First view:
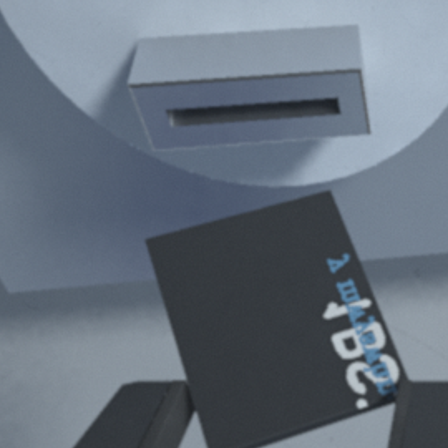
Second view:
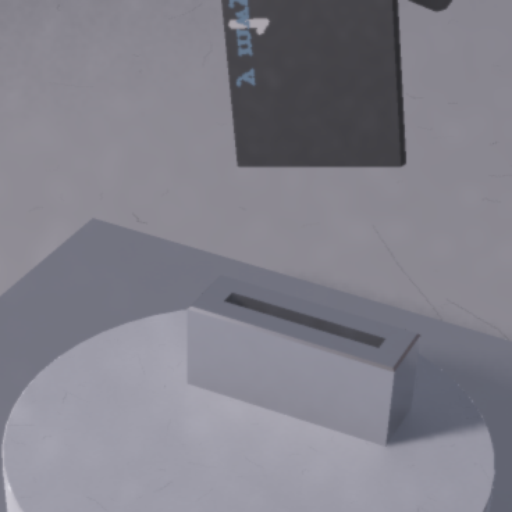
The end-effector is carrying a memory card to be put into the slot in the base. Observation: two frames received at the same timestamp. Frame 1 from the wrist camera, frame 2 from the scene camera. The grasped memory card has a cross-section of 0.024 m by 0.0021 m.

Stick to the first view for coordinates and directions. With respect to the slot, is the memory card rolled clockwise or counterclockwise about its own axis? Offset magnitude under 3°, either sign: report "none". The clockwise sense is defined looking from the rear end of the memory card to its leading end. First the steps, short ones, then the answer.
Across its leading end, its midline runs from [146, 243] to [331, 193]
Matched to the slot, that would run from [146, 243] to [331, 193]
So it's rolled about 0°
So: none

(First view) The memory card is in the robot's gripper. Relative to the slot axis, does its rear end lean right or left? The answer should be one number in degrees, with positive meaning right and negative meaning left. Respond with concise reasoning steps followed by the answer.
Leading end at [241, 217]
30 mm back along its center line: [310, 411]
If it were straight, that would be at [225, 389]
The difference has a component of 88.2 px right
At about 9.3 px/mm, that's 88.2 / 9.3 = 9.5 mm
Its rear end leans asin(9.5 / 30) = 18° that way, so its leading end points left
So: +18

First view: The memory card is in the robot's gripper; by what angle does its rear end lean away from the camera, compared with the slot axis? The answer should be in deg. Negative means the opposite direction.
+10

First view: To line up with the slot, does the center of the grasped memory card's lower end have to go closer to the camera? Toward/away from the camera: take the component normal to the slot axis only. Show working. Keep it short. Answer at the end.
The first view: leading end at [241, 217], slot at [254, 112]
The second view: leading end at [320, 166], slot at [304, 319]
Let g be the gap along the axis, d the offset away from the first view's camera, and s the offset to the right in the first view
s ≈ -0.6 mm
In the first view it looks 13.2 mm out along the axis: 0.51 g + 0.86 d = 13.2
In the second view it looks 20.6 mm out along the axis: 0.84 g + 0.42 d + 0.35 s = 20.6
Solving: g = 24.3 mm, d = 0.9 mm
So: Yes

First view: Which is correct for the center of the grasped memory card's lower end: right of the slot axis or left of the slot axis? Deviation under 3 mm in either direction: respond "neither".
neither

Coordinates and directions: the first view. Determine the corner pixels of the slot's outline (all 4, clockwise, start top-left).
[165, 109], [338, 97], [341, 114], [171, 127]

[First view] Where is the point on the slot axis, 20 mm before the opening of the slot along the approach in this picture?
[248, 193]

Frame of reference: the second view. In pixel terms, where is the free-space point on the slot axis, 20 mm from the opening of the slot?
[312, 196]

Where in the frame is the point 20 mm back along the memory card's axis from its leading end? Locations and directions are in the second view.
[308, 9]

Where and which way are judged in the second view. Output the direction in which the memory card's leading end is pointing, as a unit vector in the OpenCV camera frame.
[0.06, 0.92, 0.39]

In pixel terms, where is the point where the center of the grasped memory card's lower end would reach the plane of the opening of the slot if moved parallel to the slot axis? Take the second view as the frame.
[310, 319]

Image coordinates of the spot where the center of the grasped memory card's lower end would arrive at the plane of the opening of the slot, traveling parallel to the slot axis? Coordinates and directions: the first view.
[250, 115]
